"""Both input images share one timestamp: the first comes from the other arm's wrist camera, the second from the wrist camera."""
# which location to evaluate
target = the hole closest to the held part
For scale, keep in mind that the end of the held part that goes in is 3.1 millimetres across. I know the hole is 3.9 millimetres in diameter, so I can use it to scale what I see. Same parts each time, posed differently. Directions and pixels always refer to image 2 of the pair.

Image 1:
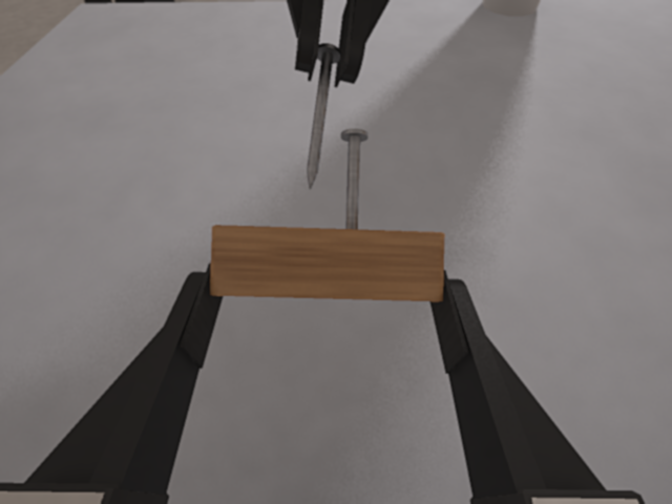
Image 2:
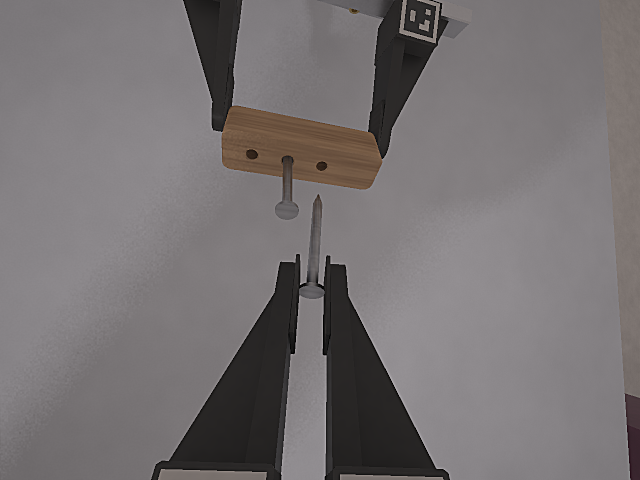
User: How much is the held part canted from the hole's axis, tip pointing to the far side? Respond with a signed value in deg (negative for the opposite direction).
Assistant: 0
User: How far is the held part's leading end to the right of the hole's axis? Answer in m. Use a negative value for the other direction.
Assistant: -0.0021
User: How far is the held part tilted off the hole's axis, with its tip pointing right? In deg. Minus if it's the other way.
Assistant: 6

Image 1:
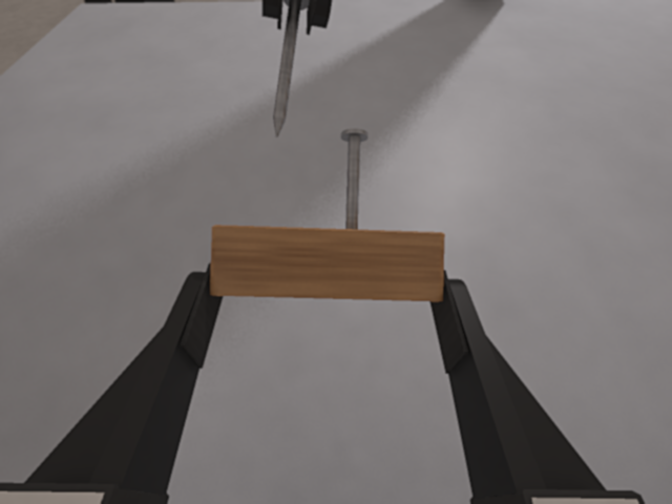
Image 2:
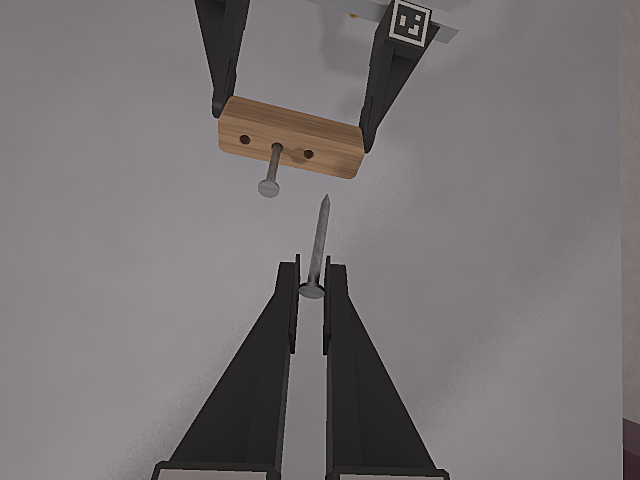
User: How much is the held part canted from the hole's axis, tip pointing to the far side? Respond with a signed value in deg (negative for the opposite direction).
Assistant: -3
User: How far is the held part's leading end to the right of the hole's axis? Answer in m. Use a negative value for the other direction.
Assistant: 0.0073
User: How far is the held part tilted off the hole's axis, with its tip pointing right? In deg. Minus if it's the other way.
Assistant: 6

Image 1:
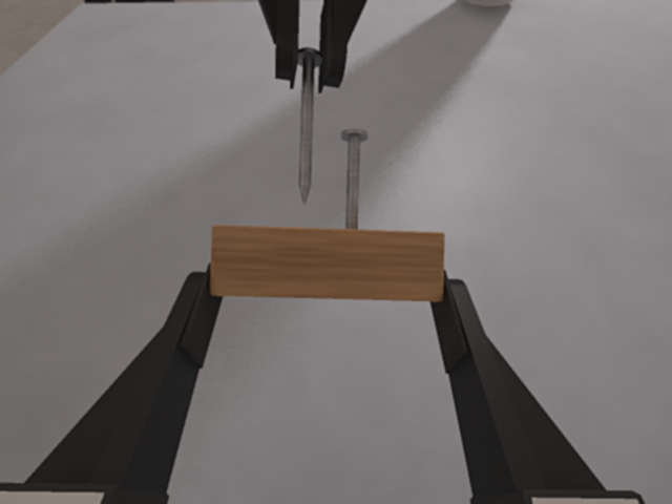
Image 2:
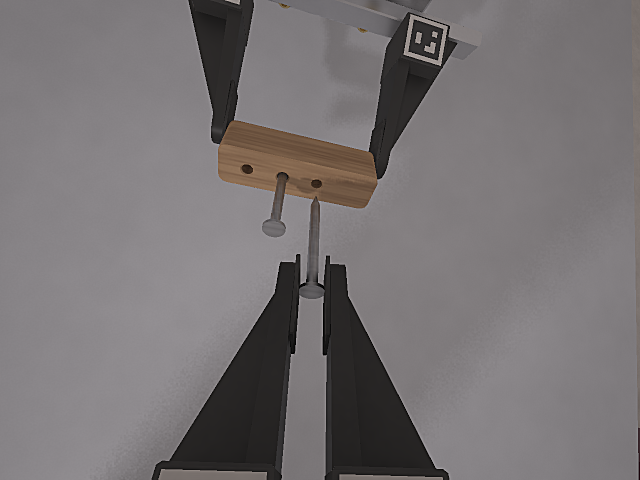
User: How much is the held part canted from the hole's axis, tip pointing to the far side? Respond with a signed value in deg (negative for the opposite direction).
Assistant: 0
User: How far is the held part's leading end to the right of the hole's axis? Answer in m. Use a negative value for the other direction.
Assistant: 0.0000
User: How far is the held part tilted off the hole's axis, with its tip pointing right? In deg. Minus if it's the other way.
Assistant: 0

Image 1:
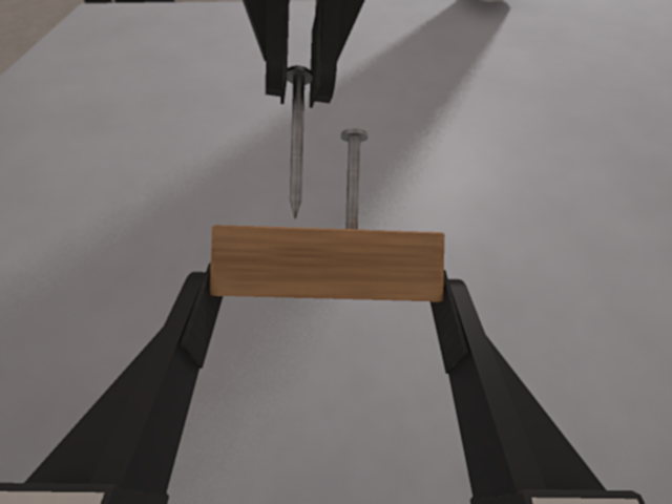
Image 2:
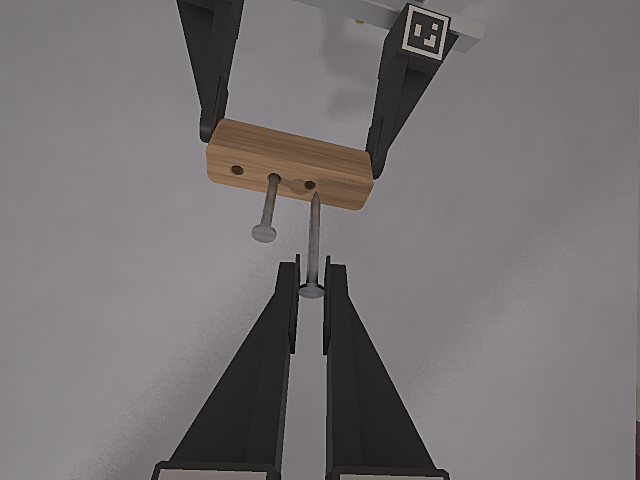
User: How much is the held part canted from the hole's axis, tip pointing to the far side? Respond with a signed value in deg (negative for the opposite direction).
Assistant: -3
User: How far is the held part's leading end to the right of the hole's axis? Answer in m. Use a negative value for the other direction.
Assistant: 0.0022
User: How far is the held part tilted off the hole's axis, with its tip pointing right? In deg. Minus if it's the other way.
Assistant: 0
